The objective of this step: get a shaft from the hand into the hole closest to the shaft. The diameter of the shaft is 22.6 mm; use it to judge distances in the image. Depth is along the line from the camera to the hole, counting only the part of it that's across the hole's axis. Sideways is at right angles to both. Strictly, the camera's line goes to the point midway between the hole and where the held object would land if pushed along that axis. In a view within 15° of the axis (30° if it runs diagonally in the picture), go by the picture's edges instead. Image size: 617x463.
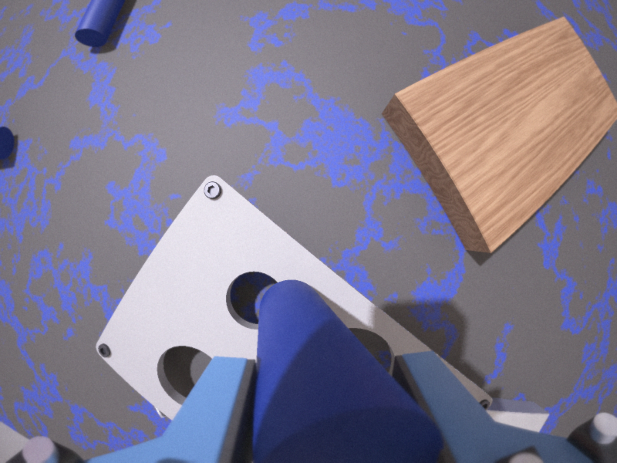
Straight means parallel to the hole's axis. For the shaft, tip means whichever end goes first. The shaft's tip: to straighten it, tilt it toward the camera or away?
Toward, by 3°.
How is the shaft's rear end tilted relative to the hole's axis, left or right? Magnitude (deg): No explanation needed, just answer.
7 degrees right
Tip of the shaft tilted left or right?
Left
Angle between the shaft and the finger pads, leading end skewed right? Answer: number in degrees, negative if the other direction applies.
-7
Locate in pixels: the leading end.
(291, 310)
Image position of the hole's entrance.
(255, 301)
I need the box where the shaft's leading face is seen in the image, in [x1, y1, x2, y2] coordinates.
[259, 279, 322, 339]
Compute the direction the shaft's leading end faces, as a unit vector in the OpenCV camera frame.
[-0.14, 0.00, 0.99]
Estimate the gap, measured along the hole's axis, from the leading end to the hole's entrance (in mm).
6.4
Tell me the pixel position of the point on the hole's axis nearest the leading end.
(252, 305)
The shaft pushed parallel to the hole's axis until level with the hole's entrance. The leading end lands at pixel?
(291, 305)
